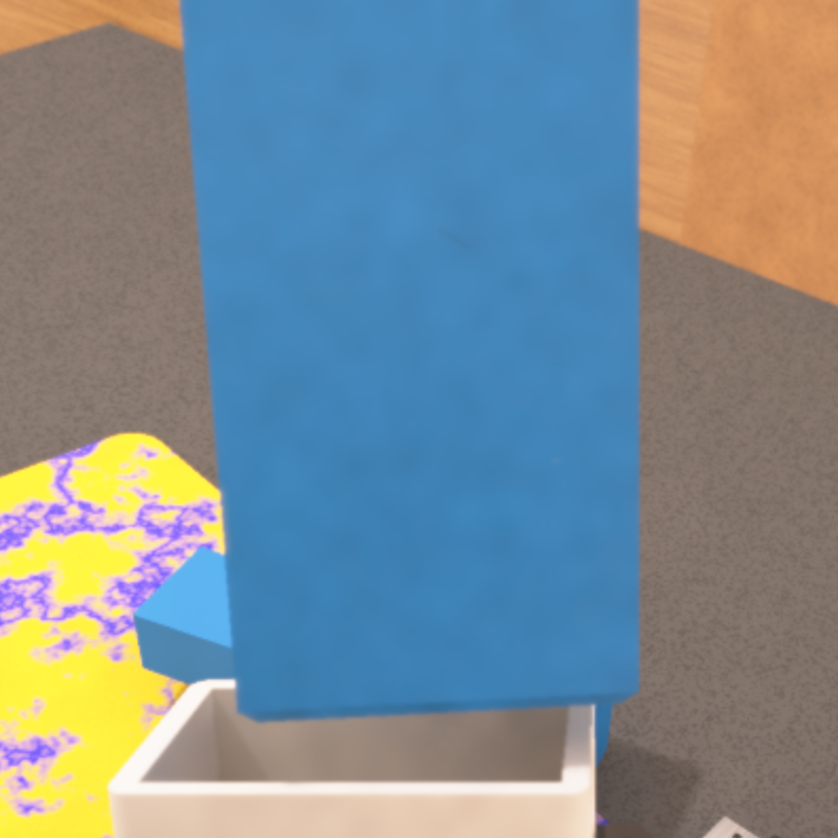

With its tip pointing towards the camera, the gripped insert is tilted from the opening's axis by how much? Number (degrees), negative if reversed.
3
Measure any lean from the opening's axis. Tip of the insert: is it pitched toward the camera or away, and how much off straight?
Toward, 3°
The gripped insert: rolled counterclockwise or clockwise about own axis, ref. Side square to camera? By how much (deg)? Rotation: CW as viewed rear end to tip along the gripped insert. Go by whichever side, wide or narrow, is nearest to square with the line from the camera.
counterclockwise, 1°
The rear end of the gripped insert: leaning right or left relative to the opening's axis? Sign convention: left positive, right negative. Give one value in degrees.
0
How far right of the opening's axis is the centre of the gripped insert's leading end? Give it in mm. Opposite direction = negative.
5.2
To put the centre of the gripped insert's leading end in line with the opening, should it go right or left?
left
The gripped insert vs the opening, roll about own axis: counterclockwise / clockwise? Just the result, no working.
counterclockwise
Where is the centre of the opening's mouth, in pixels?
(372, 731)
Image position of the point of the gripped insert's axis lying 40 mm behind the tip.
(416, 124)
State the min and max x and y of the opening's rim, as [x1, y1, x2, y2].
[137, 688, 570, 782]
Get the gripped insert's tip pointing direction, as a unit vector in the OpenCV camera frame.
[0.00, 0.96, 0.27]
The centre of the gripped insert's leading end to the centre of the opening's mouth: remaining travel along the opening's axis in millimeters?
3.9 mm
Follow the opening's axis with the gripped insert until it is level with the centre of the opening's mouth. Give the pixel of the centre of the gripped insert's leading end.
(441, 730)
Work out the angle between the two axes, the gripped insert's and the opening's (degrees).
3°
